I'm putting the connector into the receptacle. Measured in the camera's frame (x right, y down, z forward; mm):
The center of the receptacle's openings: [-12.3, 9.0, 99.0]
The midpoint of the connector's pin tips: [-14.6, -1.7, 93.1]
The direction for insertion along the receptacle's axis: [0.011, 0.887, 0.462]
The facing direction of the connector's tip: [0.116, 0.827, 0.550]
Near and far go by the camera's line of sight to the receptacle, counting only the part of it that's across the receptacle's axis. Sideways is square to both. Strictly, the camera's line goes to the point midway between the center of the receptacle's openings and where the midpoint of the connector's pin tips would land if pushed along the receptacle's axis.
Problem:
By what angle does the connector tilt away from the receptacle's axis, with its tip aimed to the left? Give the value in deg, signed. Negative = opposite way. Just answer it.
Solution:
-7
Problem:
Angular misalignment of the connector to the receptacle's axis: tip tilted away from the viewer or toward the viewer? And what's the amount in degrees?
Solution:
5 deg away
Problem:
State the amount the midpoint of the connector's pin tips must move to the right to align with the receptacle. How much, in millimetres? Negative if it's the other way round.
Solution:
+2
